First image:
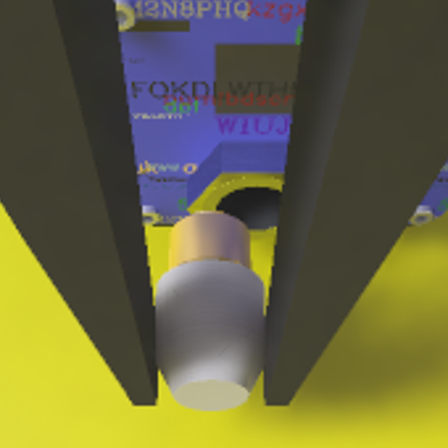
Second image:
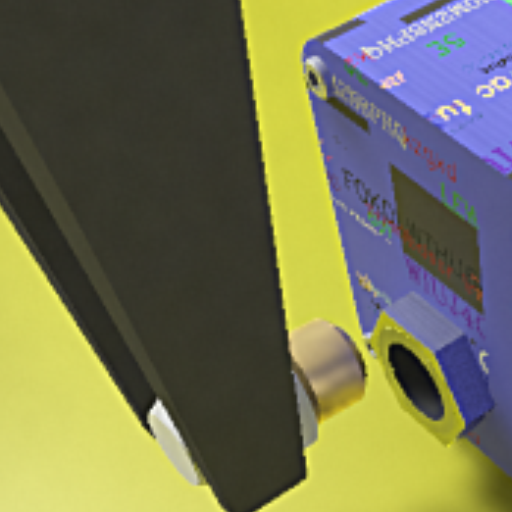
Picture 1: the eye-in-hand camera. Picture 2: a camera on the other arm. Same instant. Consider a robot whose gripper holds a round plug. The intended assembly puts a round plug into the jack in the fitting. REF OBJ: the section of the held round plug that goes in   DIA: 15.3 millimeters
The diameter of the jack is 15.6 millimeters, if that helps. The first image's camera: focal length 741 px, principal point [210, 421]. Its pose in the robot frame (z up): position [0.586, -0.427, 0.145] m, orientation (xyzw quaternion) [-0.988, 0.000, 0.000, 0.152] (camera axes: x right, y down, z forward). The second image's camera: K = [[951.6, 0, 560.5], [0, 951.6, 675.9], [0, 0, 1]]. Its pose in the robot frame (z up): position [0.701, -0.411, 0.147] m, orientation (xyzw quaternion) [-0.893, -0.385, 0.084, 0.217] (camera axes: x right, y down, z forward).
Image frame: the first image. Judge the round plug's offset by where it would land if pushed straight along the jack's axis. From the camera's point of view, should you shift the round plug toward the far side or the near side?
The far side
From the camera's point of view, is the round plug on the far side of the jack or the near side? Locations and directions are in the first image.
The near side
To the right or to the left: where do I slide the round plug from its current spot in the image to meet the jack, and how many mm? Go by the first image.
To the right, 8.8 mm
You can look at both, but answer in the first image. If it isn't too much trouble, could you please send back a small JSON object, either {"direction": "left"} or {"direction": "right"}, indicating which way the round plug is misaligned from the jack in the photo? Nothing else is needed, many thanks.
{"direction": "left"}
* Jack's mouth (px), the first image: [255, 209]
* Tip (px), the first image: [209, 228]
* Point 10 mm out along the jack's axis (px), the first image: [255, 254]
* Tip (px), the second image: [347, 355]
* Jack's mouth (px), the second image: [416, 382]
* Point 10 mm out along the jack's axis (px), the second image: [372, 411]
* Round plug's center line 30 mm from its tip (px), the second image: [200, 435]
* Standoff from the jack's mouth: 7.3 mm
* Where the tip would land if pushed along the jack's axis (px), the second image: [380, 334]
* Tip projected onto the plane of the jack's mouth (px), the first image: [209, 195]
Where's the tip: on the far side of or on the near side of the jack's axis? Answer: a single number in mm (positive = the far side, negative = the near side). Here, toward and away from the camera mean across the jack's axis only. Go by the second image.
+2.3
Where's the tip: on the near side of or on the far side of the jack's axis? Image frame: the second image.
Far side
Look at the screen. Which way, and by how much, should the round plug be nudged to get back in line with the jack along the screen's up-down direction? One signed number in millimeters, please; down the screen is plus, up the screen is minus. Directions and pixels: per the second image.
+10.0 mm
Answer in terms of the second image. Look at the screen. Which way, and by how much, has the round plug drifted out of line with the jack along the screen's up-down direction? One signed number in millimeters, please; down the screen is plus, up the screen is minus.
-10.0 mm
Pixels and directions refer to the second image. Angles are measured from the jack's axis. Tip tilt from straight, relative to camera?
4° away from the camera.
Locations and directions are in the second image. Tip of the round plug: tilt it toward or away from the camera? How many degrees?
Toward, 4°
